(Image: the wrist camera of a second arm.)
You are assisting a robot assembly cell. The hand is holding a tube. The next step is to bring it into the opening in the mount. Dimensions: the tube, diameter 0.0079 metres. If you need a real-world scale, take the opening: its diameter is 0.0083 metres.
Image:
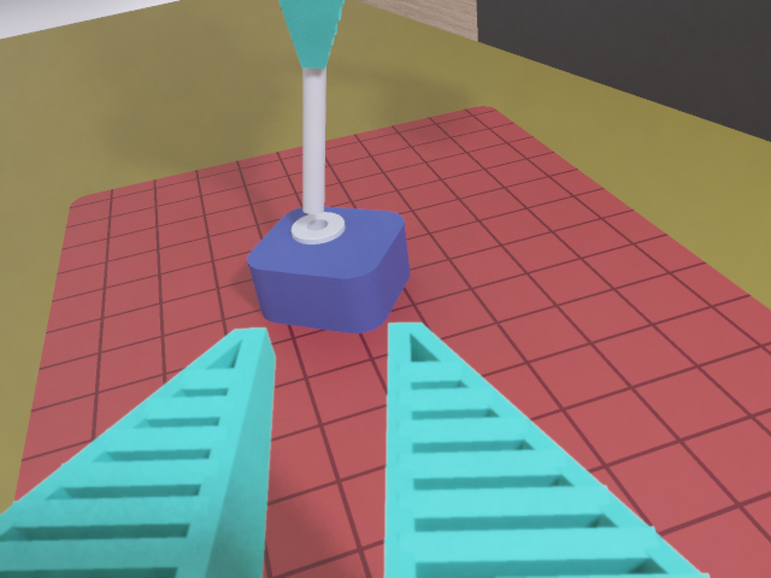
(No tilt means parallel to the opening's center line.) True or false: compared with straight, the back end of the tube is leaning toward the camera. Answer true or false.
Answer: false

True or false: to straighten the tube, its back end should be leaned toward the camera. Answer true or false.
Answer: true

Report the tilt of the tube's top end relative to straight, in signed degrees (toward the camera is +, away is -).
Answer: -5°

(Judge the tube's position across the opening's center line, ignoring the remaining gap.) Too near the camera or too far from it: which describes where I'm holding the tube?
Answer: Too near the camera.

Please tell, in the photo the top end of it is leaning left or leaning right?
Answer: right

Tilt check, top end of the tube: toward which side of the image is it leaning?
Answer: Right
